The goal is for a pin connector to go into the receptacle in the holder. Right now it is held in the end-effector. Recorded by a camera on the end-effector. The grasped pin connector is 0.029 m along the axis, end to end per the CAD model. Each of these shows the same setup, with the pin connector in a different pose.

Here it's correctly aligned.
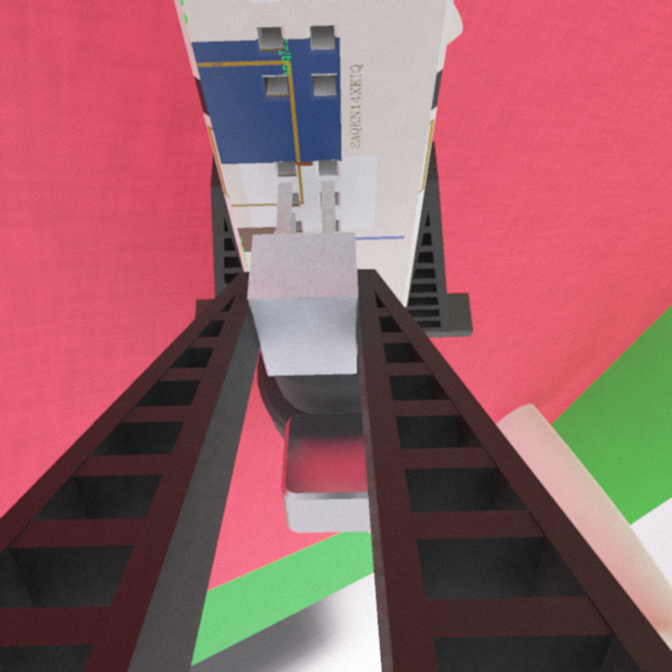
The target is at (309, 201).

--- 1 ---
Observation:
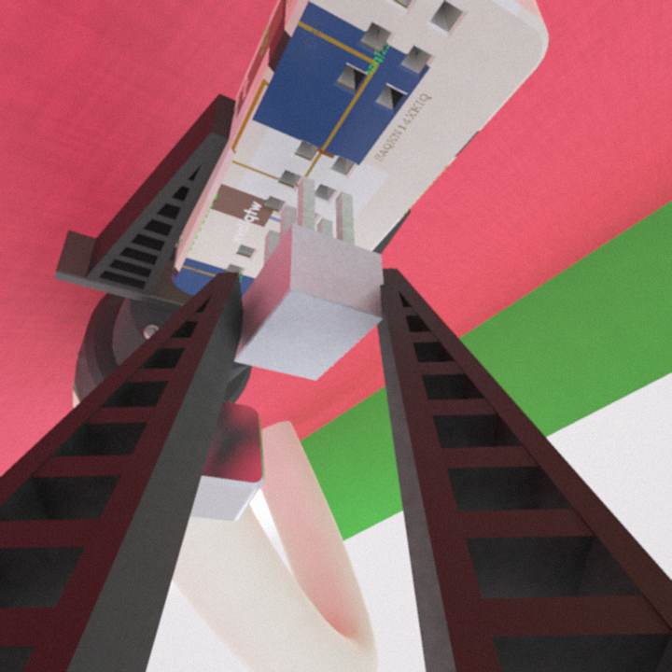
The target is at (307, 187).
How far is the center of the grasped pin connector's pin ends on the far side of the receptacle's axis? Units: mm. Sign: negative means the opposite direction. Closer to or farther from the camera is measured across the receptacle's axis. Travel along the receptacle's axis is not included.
0
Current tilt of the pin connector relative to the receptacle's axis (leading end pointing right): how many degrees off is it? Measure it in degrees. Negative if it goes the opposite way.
0
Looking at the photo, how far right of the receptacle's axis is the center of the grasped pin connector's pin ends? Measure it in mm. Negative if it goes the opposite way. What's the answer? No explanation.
0
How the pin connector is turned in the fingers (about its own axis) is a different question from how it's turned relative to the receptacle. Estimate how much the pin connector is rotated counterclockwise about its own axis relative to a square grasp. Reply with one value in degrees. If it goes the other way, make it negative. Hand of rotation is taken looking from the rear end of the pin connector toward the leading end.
-30
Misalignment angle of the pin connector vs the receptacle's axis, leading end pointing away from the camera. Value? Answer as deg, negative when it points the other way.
0
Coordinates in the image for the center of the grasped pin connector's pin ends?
(307, 216)
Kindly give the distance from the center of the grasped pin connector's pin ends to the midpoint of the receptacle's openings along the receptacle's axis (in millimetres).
9

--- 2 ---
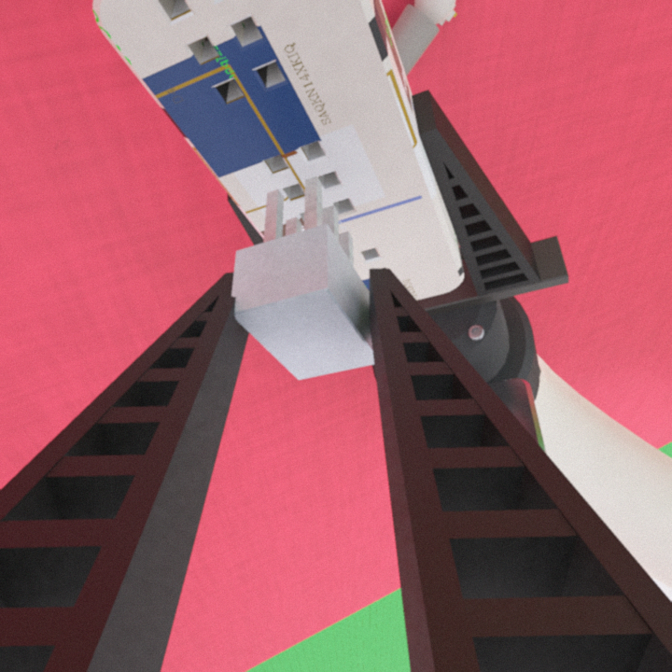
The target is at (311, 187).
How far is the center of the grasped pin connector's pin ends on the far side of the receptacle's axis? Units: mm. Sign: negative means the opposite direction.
0
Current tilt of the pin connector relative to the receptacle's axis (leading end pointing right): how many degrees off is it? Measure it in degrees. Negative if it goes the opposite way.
0
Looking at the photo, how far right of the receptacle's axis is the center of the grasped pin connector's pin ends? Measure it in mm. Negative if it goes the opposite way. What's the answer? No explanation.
0
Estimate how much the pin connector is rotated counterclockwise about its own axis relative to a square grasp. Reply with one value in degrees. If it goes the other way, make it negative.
21
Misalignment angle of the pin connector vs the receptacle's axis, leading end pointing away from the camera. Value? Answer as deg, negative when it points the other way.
0
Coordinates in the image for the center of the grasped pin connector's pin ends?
(312, 216)
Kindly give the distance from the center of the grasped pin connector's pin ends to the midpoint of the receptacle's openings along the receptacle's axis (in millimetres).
8

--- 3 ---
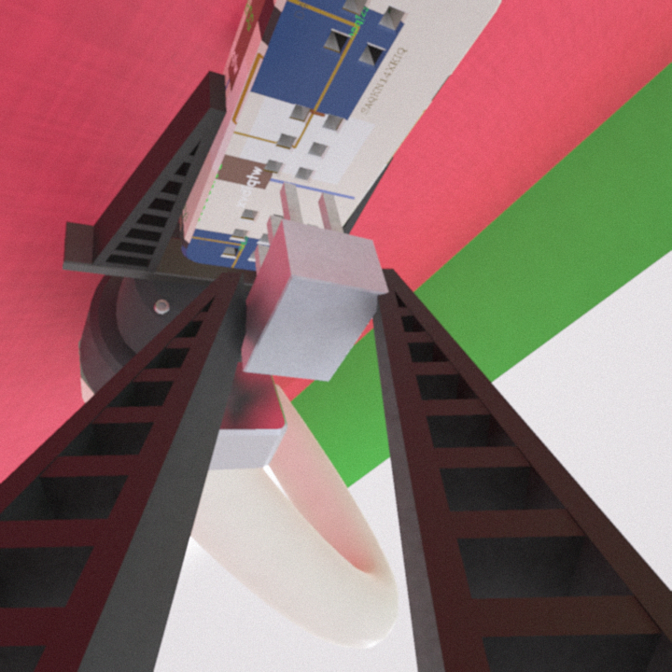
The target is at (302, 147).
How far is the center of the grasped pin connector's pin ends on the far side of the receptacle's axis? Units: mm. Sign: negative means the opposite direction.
-4
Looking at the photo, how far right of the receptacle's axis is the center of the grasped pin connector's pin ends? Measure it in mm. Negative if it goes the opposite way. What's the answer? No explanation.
-5
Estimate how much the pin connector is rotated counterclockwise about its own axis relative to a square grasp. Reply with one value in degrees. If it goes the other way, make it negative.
-25
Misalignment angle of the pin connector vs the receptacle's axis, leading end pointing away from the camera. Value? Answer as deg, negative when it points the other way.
11
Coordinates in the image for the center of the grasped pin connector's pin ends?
(292, 224)
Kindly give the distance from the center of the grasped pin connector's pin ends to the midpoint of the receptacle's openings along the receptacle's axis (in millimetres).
25

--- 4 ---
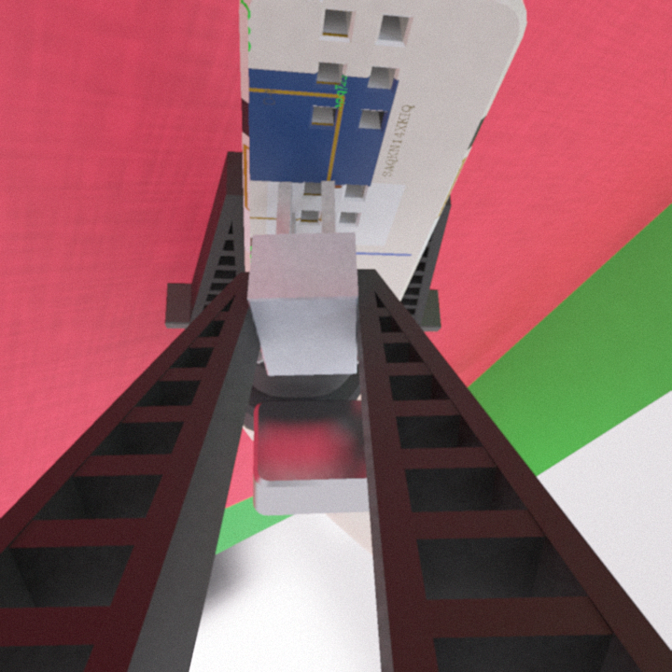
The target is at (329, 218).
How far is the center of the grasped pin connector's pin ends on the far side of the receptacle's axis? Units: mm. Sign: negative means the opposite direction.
-2
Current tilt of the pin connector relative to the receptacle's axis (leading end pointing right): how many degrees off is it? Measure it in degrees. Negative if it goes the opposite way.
2
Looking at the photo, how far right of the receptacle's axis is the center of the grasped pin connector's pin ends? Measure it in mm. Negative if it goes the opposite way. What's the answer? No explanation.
-4
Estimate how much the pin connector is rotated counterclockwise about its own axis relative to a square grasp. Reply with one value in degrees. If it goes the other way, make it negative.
0
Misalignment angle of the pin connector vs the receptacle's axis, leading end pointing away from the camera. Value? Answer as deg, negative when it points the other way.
5
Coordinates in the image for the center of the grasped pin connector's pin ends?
(309, 216)
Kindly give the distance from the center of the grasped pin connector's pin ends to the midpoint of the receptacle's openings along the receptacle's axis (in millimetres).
1

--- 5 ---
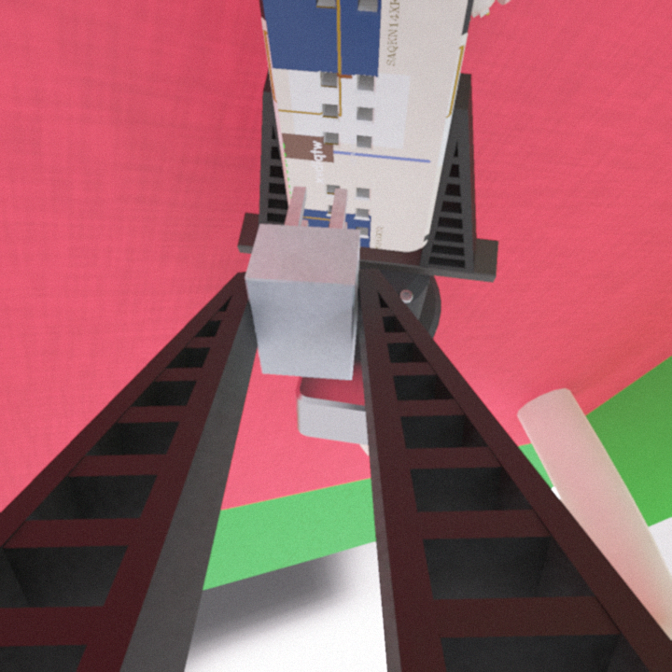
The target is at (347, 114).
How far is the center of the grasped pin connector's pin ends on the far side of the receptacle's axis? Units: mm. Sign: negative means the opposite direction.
2
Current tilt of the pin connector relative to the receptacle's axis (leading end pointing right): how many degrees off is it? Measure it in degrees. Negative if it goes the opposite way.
-2
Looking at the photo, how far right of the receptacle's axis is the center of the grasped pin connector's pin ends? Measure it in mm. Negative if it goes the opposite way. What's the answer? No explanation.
0
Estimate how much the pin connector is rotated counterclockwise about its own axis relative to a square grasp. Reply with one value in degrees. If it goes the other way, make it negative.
-1
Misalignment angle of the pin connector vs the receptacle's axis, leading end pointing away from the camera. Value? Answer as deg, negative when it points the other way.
12
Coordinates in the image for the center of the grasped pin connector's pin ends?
(321, 225)
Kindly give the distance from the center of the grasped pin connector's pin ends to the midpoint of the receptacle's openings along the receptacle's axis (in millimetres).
31

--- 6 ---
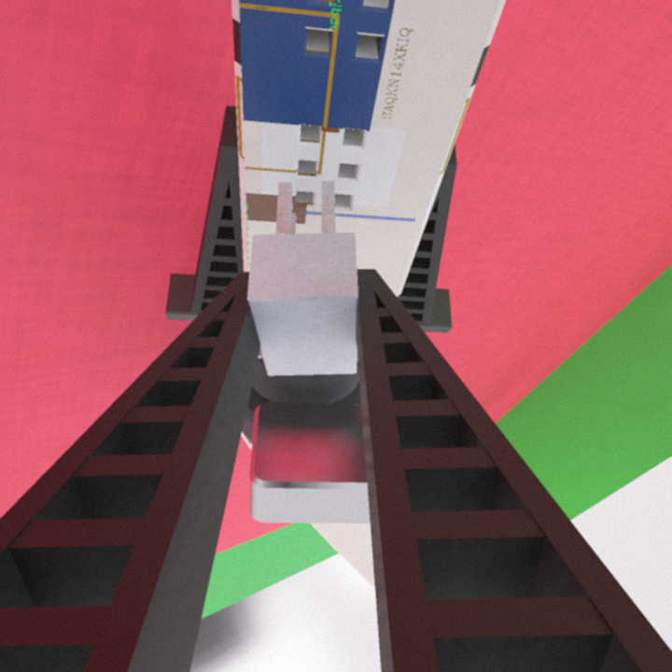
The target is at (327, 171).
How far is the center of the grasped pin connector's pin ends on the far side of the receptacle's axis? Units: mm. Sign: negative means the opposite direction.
6
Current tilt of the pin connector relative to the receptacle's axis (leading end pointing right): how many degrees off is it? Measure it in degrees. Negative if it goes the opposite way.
0
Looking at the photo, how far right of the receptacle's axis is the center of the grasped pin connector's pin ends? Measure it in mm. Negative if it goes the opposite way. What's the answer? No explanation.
-4
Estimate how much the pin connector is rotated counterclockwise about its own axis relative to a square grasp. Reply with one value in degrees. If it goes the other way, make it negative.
0
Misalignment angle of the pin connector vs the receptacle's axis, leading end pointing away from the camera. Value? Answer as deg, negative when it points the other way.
0
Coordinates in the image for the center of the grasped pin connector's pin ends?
(309, 216)
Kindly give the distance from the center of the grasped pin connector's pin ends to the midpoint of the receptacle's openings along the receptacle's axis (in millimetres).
6

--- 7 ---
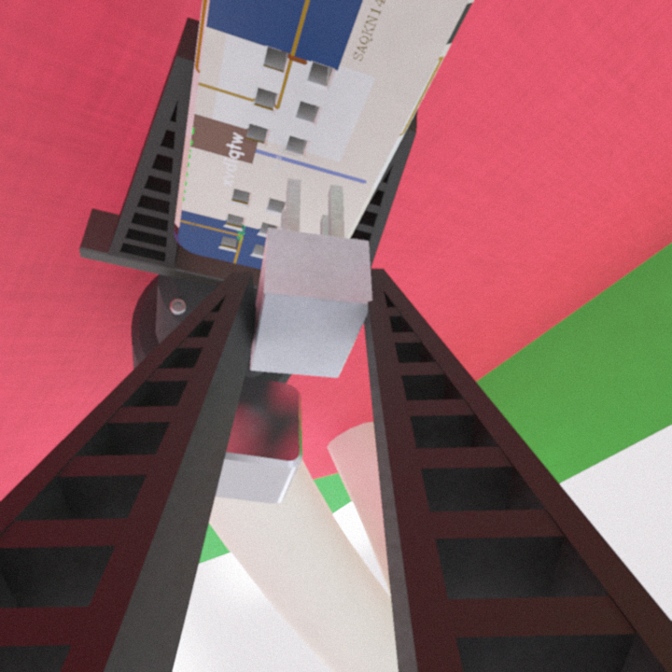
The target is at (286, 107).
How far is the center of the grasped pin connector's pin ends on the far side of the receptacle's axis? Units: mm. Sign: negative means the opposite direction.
16
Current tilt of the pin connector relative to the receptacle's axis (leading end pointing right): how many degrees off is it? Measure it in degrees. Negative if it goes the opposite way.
-3
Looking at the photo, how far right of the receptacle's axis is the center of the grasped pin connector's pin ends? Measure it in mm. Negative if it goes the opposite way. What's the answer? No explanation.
6
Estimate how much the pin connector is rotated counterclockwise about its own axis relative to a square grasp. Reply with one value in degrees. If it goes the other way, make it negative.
-13
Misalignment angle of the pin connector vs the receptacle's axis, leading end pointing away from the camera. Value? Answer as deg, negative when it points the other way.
-1
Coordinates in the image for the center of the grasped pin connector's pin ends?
(307, 216)
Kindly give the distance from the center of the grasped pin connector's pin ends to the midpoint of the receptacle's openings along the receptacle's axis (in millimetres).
11
